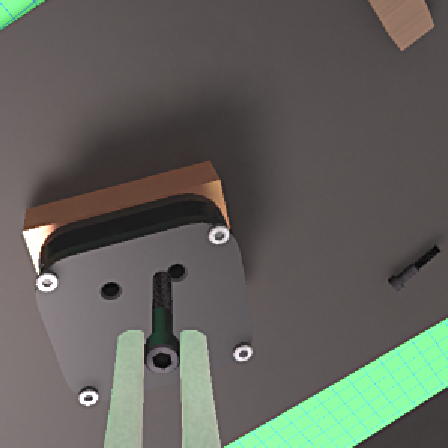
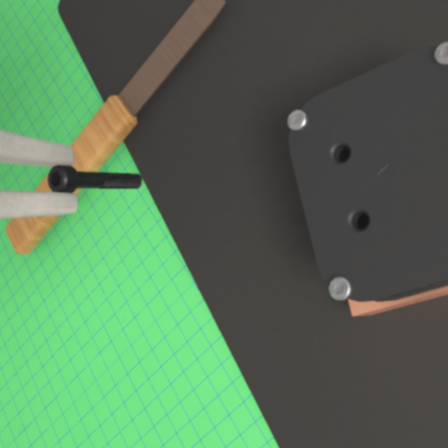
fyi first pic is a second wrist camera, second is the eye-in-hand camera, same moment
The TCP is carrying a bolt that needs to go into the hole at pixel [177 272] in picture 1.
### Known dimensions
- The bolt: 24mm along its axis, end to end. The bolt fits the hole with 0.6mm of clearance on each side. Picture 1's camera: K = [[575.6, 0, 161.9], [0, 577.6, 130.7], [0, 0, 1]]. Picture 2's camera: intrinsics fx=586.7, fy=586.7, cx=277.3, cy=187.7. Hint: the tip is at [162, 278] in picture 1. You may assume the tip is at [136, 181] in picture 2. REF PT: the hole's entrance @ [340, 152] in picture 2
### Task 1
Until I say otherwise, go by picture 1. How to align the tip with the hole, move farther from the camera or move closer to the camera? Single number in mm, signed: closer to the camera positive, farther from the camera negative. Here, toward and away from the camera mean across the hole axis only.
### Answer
-36.4
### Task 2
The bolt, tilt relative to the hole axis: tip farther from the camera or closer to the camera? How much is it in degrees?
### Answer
Farther, 4°
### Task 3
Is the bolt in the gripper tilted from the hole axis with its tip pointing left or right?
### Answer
Right
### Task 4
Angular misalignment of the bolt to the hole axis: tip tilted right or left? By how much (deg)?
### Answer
Right, 8°
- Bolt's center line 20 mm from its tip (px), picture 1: [162, 345]
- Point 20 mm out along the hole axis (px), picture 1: [190, 316]
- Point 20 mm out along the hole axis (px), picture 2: [310, 136]
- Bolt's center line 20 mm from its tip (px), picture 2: [70, 179]
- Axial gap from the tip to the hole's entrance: 48.1 mm
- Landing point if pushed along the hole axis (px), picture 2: [242, 207]
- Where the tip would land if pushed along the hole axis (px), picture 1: [136, 174]
